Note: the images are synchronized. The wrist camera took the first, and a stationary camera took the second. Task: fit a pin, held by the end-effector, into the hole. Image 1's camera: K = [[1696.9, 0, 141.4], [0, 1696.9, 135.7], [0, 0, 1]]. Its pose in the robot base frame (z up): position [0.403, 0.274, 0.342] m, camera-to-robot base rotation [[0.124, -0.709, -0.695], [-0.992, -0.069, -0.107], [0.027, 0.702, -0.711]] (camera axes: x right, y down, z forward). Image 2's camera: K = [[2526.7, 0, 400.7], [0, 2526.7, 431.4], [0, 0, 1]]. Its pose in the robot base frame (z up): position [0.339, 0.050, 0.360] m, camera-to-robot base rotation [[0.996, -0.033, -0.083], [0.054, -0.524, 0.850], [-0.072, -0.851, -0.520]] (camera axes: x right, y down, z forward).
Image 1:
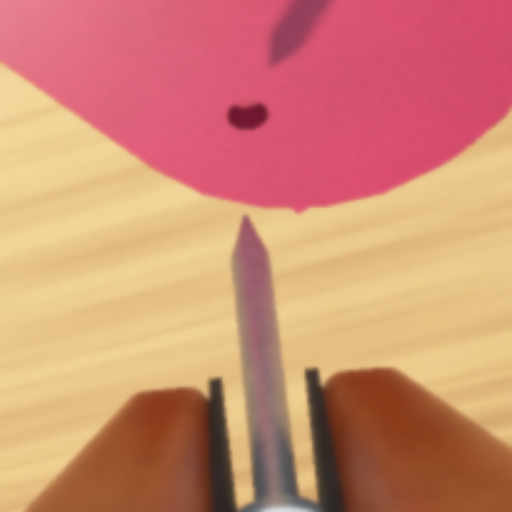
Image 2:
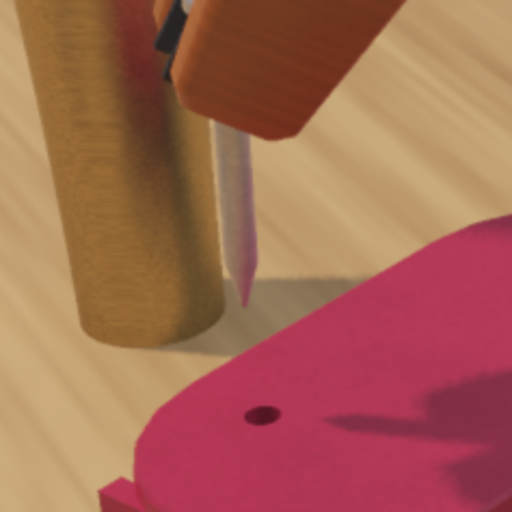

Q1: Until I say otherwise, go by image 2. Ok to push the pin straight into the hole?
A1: No. Tilt the pin's rear end 2° left, pivoting on its tip. Shift the pin 1 mm to the near side. Then slide it straight in.
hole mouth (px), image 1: (247, 115)
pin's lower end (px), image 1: (245, 216)
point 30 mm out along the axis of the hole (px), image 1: (277, 405)
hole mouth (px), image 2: (262, 415)
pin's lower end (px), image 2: (244, 306)
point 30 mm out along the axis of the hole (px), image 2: (227, 120)
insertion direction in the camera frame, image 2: [0.07, 0.85, 0.52]
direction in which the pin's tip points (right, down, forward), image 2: [0.03, 0.85, 0.52]
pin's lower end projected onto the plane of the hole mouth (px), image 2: (257, 411)
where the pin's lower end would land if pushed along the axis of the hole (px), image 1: (236, 119)
